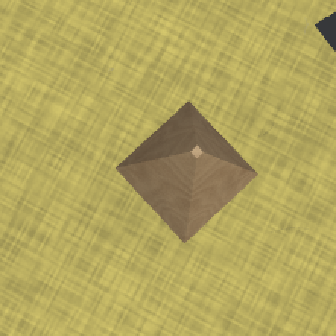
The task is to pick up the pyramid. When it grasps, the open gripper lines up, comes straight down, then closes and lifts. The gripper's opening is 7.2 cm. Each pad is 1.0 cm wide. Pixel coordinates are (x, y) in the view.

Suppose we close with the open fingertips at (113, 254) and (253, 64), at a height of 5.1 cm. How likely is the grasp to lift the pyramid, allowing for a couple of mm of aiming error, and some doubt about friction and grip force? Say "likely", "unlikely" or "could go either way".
unlikely
